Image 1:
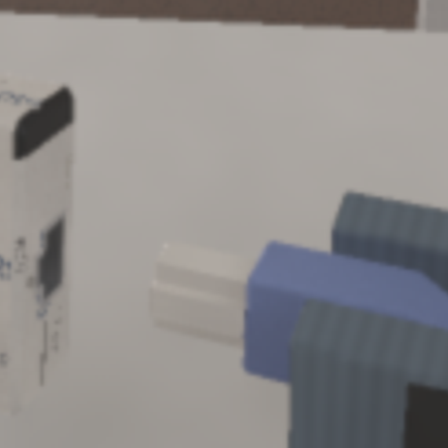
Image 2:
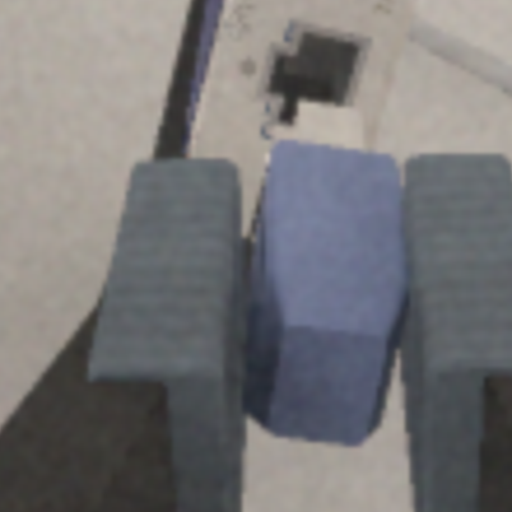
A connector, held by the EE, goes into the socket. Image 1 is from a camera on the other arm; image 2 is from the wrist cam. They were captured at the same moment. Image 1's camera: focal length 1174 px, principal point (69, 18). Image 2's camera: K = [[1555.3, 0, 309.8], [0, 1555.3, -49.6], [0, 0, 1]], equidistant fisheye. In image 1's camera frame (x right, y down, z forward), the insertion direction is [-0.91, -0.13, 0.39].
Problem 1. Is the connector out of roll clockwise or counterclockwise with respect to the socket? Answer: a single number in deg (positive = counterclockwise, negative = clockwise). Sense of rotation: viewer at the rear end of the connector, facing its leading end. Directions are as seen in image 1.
+5
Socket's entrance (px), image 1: (53, 258)
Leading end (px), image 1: (161, 283)
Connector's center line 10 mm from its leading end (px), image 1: (223, 297)
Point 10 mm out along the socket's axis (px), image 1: (110, 272)
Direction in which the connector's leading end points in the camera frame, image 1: [-0.91, -0.13, 0.39]
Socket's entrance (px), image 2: (318, 83)
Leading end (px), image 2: (321, 152)
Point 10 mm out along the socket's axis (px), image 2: (319, 119)
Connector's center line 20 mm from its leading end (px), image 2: (323, 245)
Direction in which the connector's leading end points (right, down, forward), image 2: [0.00, -0.33, 0.95]
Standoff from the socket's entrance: 19 mm
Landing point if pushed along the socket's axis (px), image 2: (319, 82)
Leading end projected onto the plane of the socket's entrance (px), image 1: (53, 257)
